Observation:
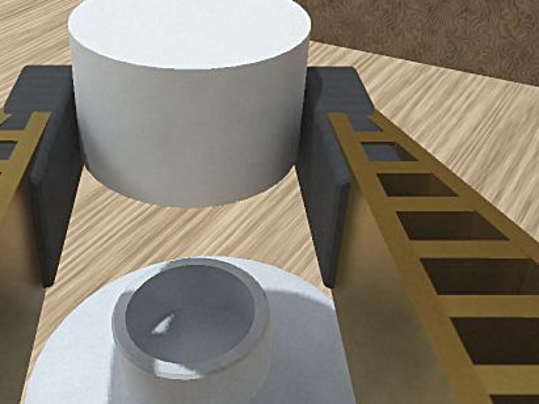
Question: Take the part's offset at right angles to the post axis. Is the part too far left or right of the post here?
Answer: right

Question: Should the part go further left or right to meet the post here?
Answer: left

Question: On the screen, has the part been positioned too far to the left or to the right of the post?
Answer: It has been positioned too far to the right.

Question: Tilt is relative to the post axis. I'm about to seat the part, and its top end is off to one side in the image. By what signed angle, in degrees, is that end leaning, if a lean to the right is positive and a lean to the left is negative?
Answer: 6°

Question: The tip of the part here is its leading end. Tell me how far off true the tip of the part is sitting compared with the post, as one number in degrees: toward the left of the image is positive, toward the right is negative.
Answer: 6°

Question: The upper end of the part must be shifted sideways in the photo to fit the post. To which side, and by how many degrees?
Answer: Left, 6°

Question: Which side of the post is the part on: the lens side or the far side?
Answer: the far side

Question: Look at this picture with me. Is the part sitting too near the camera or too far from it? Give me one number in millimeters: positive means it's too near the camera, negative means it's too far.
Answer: -3.4 mm
